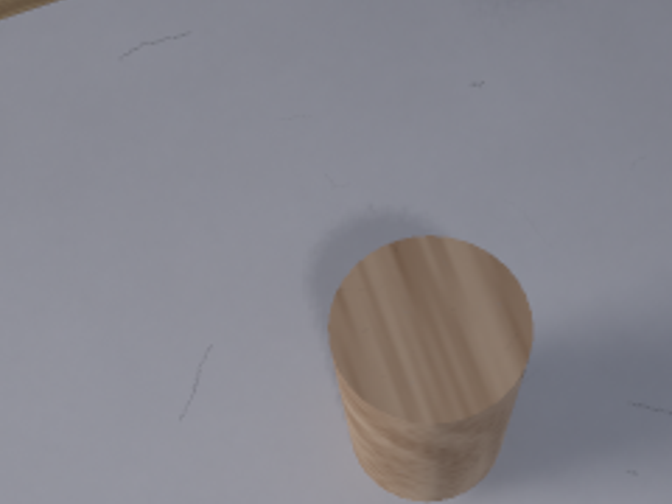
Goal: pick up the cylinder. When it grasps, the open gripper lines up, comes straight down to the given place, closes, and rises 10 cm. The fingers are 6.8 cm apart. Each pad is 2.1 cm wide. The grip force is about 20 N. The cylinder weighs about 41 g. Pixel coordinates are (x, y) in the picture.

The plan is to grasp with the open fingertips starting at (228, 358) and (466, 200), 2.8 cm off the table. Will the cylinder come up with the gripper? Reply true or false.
false
